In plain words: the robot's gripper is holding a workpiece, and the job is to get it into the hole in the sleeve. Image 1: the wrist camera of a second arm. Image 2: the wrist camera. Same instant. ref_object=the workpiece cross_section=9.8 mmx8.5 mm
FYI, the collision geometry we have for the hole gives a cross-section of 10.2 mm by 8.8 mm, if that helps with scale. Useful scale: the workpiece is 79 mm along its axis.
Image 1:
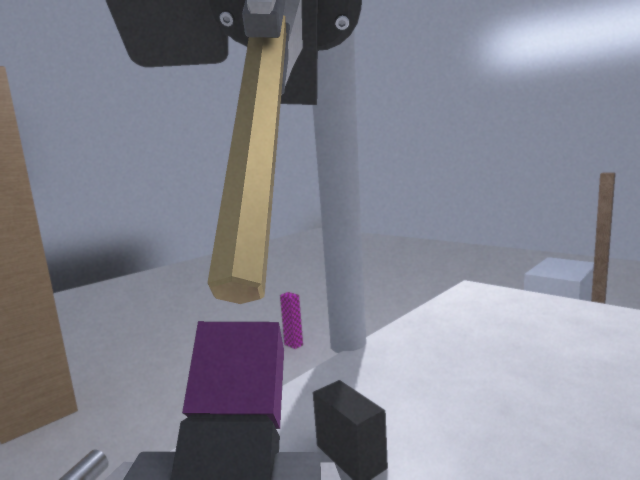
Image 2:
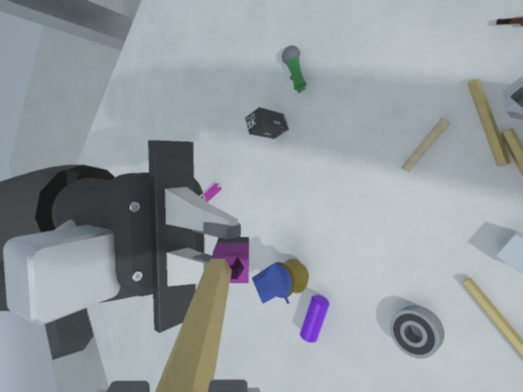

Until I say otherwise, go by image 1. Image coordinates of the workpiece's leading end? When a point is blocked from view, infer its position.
(236, 293)

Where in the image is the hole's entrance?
(244, 336)

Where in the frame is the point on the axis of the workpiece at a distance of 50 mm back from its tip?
(261, 93)

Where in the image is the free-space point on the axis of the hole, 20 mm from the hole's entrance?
(255, 234)

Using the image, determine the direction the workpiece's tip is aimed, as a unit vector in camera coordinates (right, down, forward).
[0.00, 0.84, -0.54]

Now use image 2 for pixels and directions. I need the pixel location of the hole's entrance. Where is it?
(230, 267)

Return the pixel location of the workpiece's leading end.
(217, 269)

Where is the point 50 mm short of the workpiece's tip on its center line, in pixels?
(194, 352)

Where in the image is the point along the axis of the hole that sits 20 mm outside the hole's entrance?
(227, 289)

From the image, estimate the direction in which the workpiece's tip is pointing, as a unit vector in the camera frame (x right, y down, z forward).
[-0.03, -0.12, 0.99]

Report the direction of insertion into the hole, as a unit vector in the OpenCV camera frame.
[-0.03, -0.12, 0.99]

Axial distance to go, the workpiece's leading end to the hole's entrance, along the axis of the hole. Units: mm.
6 mm

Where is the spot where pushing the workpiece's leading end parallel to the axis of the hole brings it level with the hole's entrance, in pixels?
(219, 264)

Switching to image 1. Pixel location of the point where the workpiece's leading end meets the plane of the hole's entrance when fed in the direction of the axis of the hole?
(232, 327)

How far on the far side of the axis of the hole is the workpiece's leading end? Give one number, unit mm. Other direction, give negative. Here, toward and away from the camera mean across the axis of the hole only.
-4

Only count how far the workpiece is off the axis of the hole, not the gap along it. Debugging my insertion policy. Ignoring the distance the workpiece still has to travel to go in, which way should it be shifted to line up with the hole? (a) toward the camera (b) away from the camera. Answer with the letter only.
b

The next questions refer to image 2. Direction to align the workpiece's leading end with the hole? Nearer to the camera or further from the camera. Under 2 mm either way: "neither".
neither

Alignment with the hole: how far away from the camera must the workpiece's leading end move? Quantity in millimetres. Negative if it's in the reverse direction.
0
